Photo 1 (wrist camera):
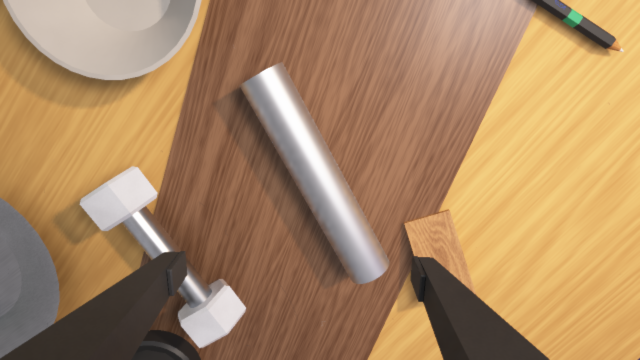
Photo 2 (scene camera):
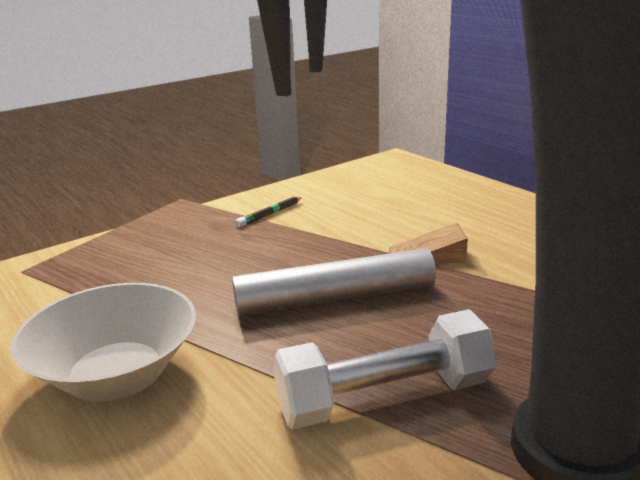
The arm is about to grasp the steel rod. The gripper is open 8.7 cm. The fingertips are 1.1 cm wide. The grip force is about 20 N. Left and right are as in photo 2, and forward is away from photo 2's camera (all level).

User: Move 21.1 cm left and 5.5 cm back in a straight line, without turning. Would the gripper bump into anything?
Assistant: No.
